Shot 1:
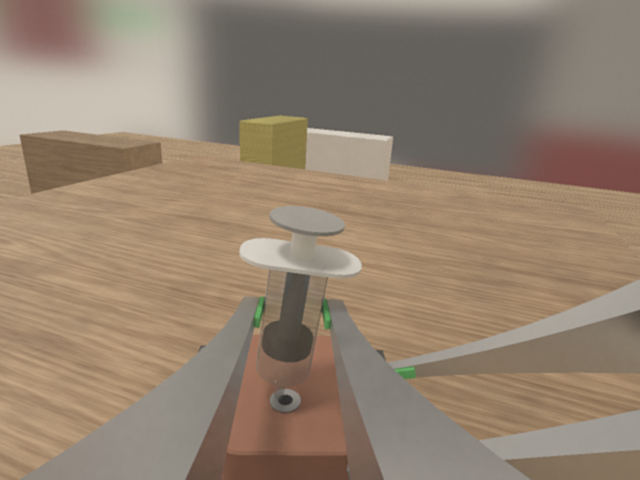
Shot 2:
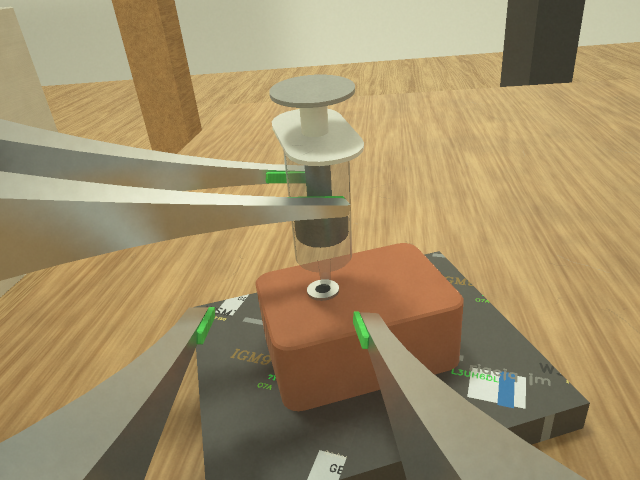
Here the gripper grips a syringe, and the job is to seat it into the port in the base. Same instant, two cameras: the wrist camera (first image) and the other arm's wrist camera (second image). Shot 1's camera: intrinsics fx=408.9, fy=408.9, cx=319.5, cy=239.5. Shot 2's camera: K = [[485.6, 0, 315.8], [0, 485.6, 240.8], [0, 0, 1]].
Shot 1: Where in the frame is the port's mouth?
(285, 399)
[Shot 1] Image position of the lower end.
(278, 395)
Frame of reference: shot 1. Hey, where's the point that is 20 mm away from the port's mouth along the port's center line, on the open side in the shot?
(286, 361)
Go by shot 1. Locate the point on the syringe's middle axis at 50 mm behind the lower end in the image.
(294, 296)
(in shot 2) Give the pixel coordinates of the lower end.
(325, 282)
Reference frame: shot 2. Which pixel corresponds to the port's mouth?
(322, 288)
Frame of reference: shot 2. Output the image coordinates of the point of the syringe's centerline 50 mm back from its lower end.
(318, 177)
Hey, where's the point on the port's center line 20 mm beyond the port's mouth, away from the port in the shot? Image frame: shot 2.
(318, 247)
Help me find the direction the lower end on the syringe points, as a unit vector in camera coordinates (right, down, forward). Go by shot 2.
[0.06, 0.81, 0.58]
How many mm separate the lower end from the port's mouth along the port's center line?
0 mm
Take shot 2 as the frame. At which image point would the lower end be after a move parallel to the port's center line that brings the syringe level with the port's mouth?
(325, 283)
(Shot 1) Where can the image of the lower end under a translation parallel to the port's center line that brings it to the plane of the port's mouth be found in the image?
(278, 396)
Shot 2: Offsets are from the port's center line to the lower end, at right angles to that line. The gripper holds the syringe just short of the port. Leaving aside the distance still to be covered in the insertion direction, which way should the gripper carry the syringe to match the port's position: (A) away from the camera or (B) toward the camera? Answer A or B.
B
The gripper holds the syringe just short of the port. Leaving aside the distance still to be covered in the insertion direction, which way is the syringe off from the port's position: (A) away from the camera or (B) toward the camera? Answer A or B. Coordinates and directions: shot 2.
A
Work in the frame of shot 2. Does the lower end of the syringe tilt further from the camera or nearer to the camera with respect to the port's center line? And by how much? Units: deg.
further, 6°
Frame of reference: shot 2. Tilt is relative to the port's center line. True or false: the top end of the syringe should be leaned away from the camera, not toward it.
True
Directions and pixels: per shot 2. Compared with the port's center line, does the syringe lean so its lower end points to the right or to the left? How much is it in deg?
left, 1°
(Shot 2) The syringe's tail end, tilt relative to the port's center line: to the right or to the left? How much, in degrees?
right, 1°
